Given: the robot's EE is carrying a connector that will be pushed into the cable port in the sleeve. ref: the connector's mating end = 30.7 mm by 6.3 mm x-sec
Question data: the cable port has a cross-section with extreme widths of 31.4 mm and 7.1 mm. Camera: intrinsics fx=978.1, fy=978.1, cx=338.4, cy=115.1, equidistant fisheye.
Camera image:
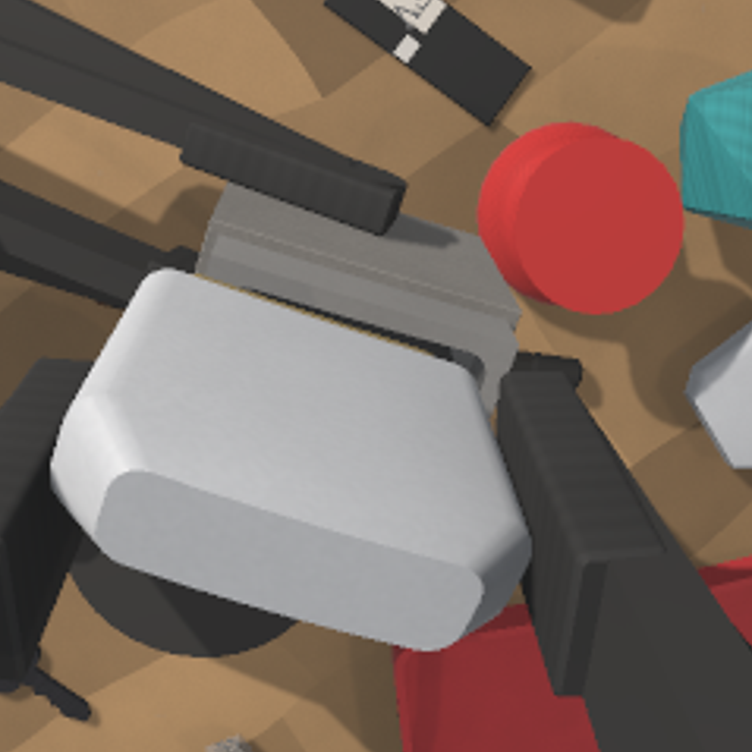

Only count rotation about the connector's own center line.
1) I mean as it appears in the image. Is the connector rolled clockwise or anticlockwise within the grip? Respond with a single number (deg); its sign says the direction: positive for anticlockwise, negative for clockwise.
-19
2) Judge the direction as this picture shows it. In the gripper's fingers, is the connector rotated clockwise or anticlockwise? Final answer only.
Clockwise
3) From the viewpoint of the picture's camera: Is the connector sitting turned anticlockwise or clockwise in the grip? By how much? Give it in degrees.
Clockwise, 19°
